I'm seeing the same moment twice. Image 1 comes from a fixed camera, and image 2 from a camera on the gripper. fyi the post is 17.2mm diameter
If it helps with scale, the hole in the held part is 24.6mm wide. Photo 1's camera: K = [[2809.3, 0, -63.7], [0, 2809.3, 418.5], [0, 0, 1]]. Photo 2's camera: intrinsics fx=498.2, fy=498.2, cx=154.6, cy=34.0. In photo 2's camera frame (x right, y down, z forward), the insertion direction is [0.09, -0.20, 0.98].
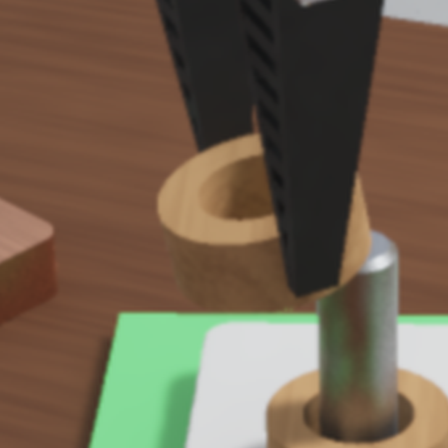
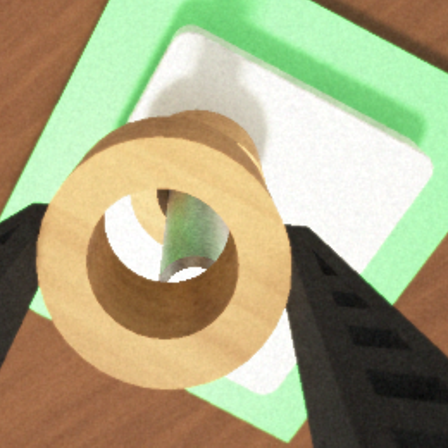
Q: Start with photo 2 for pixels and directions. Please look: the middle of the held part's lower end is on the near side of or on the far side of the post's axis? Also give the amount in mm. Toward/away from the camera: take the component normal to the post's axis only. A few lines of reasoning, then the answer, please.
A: Photo 2: leading end at (166, 220), post at (196, 296)
Photo 1: leading end at (272, 257), post at (356, 245)
Let g be the gap along the axis, d the offset away from photo 2's camera, and s the offset to the right in photo 2
s ≈ -6.9 mm
In photo 2 it looks -12.9 mm out along the axis: 0.63 g + 0.78 d + 0.04 s = -12.9
In photo 1 it looks -17.1 mm across the axis (right is positive): 0.93 d - 0.38 s = -17.1
Solving: g = 6.2 mm, d = -21.2 mm
Final answer: 21.2 mm to the near side
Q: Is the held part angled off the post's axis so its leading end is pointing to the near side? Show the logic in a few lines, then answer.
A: If it were straight, the held part would be seen about 32° from end-on
It's seen about 22° from end-on
Its tail end leans 32 - 22 = 10° to the near side, so its leading end points to the far side
Final answer: No
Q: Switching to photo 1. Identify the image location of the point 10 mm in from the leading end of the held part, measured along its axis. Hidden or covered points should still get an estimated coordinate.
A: (263, 217)
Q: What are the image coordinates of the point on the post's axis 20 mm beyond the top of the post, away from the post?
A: (355, 162)
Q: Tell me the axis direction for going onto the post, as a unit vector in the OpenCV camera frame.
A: [0.09, 0.83, 0.55]
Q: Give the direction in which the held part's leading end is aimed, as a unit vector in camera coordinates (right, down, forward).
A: [0.26, 0.79, 0.56]
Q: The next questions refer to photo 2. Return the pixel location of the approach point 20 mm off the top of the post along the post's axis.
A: (195, 377)
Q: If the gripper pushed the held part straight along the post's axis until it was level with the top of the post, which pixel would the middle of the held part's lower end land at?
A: (168, 203)
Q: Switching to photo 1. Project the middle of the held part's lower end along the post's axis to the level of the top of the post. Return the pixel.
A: (273, 282)
